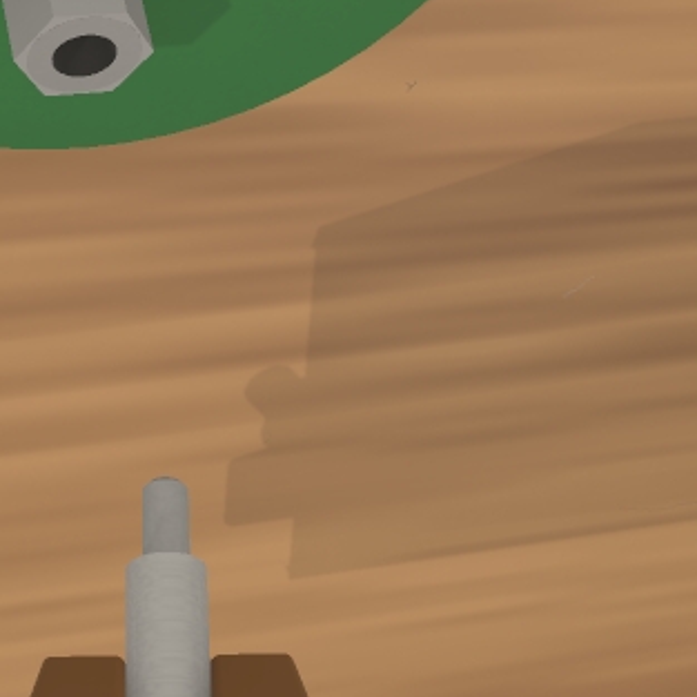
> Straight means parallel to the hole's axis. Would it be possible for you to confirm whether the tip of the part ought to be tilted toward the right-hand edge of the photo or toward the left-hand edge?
It ought to be tilted toward the left-hand edge.

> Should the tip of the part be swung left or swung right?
It should be swung left.

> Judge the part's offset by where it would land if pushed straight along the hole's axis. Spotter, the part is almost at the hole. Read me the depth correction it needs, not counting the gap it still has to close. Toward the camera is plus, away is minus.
+44.6 mm

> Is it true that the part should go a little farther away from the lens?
No

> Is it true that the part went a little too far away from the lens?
Yes

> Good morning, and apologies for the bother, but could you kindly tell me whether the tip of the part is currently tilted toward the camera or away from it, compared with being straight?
Away
